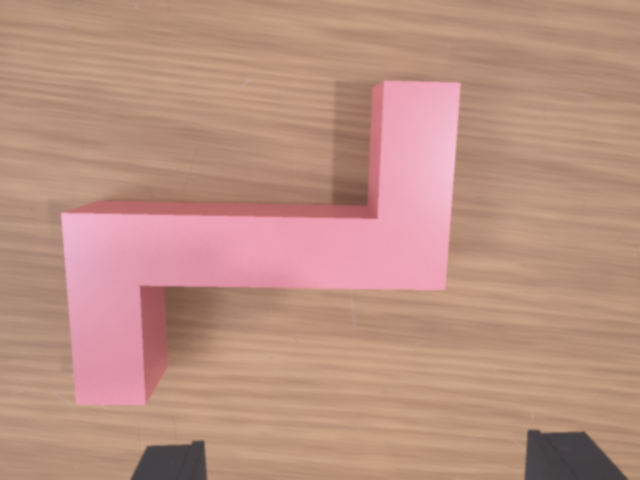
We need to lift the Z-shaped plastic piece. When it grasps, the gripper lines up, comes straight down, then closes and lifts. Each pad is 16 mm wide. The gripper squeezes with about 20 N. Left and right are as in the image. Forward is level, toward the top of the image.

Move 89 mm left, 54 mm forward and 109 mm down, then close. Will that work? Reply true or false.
false
